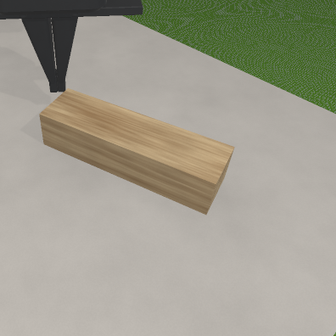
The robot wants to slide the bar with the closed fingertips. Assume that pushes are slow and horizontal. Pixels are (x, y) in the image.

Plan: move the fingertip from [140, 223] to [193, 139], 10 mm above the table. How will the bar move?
It slides, and turns counterclockwise by about 45° (seen from above).
